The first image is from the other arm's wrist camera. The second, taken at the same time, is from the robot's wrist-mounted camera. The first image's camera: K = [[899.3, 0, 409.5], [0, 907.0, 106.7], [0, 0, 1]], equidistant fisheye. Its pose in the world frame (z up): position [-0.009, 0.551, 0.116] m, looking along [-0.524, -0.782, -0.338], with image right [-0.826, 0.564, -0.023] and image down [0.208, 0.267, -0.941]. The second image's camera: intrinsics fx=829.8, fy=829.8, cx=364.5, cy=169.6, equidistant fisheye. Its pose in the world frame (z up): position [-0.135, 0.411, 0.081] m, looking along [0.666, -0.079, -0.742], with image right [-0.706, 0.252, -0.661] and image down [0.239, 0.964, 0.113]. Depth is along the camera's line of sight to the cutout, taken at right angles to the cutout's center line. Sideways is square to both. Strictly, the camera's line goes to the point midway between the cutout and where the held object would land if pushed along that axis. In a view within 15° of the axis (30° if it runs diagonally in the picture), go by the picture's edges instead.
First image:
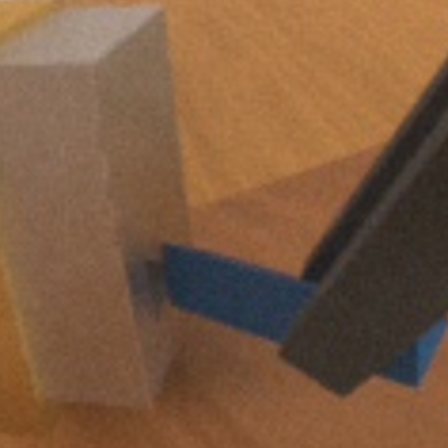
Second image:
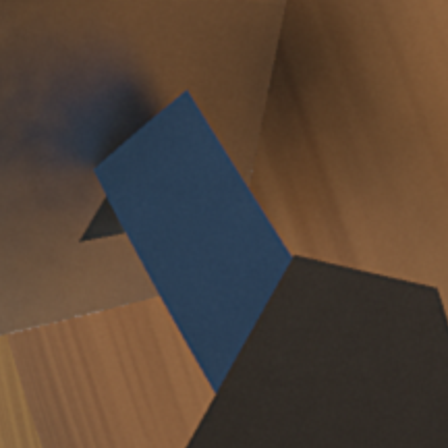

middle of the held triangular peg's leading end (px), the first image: [179, 265]
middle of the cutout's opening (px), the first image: [158, 283]
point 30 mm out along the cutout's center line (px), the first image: [307, 288]
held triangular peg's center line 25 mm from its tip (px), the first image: [276, 297]
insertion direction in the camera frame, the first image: [-1.00, 0.01, 0.05]
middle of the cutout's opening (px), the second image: [135, 200]
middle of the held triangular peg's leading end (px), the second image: [158, 140]
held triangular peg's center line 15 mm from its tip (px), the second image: [218, 243]
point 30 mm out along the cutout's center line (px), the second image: [302, 325]
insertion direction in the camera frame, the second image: [-0.72, -0.39, 0.58]
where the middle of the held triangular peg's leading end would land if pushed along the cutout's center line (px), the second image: [148, 134]
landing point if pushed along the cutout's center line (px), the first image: [170, 265]
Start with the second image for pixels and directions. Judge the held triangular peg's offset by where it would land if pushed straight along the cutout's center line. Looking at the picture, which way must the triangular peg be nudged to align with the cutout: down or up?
Down
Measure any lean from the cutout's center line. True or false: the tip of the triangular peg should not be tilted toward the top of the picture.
True
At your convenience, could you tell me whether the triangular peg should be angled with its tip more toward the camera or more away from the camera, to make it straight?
Away
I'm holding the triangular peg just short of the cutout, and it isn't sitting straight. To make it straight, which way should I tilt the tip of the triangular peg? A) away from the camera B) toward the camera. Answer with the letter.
A
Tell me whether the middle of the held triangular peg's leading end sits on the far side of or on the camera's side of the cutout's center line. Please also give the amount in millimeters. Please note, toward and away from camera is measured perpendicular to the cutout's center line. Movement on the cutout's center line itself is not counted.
4.3 mm to the camera's side
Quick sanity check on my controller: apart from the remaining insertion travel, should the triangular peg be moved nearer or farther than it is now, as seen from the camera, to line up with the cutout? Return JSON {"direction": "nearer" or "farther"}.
{"direction": "farther"}
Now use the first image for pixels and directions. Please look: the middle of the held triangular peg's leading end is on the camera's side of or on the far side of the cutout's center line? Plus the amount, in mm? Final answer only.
7.6 mm to the far side
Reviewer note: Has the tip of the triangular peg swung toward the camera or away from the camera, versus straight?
The tip has swung 23° away from the camera.
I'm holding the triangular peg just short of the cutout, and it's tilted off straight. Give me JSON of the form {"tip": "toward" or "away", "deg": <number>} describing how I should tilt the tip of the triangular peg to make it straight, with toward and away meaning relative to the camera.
{"tip": "toward", "deg": 23}
